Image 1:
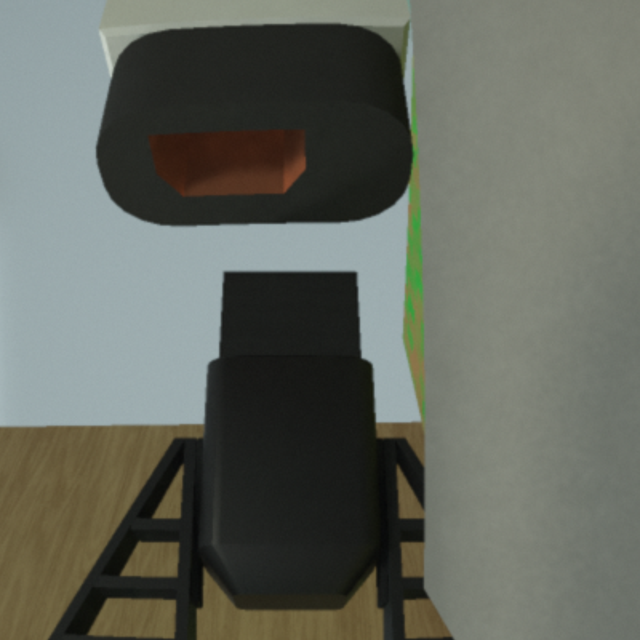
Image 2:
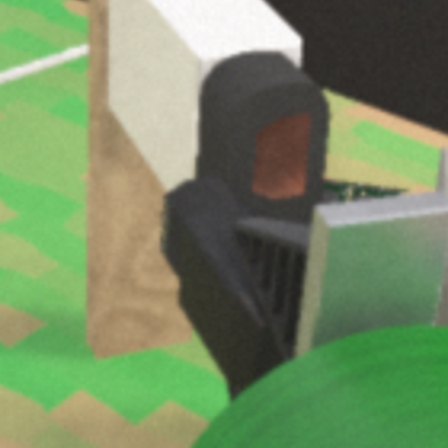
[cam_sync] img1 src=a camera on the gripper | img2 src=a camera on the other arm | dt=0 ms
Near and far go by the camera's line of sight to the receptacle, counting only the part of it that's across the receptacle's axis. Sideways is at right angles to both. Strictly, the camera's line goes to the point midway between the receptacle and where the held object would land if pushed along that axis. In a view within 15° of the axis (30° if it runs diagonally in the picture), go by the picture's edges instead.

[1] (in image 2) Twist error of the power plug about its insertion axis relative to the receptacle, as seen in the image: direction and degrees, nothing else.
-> clockwise 2°

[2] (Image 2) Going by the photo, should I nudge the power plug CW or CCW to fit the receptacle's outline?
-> Nudge it 2° CCW.

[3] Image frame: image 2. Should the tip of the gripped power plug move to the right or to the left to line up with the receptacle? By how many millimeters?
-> Right, 25 mm

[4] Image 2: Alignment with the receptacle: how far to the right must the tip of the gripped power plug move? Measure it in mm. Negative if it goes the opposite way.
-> 25
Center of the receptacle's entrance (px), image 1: [229, 164]
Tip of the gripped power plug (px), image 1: [290, 292]
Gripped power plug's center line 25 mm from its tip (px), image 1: [290, 429]
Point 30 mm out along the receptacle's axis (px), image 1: [219, 339]
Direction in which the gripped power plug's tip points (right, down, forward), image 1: [0.00, -0.91, 0.42]
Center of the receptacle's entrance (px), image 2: [281, 158]
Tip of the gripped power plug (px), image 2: [187, 218]
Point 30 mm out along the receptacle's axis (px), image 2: [337, 225]
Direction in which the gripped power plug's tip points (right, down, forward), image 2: [-0.30, -0.45, 0.84]
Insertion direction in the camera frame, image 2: [-0.30, -0.45, 0.84]
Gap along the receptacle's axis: 6 mm
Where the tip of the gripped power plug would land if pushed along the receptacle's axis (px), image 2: [178, 205]
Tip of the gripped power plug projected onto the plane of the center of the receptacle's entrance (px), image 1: [290, 265]

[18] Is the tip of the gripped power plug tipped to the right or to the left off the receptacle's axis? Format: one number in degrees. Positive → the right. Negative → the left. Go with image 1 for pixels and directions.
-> 0

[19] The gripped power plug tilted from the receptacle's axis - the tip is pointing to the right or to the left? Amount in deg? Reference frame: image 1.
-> 0°
